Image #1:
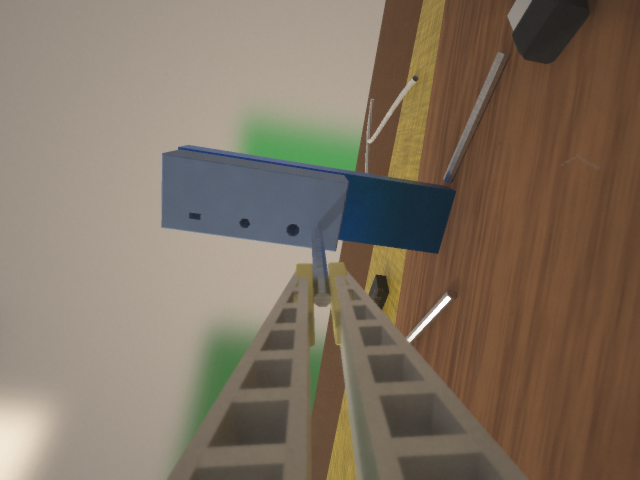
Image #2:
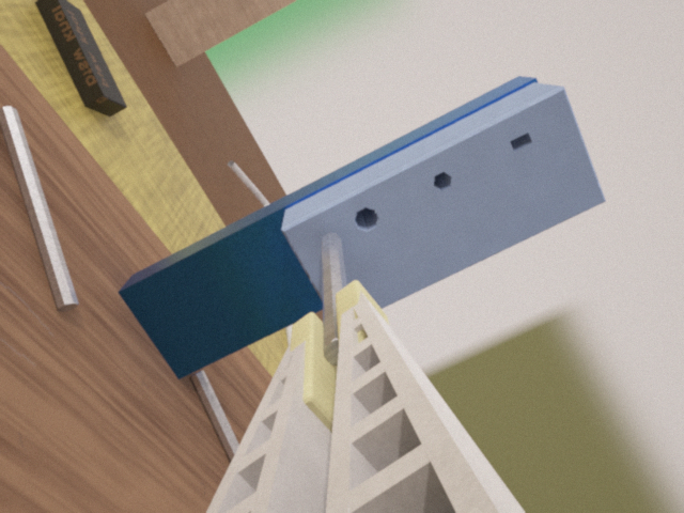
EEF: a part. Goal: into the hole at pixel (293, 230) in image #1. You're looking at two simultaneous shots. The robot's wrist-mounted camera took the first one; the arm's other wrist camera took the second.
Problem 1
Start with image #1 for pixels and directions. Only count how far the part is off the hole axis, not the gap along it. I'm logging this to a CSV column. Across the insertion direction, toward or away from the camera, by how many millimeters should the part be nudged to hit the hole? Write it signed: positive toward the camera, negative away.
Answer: 1
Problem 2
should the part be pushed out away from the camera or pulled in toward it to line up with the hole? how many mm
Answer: pulled in toward the camera, 1 mm
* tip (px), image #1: (316, 233)
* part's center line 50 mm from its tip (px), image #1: (319, 267)
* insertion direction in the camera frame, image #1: [-0.04, -0.32, 0.95]
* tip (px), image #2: (331, 241)
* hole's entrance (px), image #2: (366, 219)
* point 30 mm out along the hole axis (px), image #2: (374, 246)
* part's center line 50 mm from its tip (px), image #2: (335, 298)
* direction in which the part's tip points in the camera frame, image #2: [-0.04, -0.32, 0.95]
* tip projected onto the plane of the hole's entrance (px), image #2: (331, 239)
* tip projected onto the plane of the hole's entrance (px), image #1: (316, 232)
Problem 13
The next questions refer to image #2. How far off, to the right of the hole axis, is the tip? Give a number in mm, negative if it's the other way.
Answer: -13
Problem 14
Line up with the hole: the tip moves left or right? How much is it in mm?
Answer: right, 13 mm
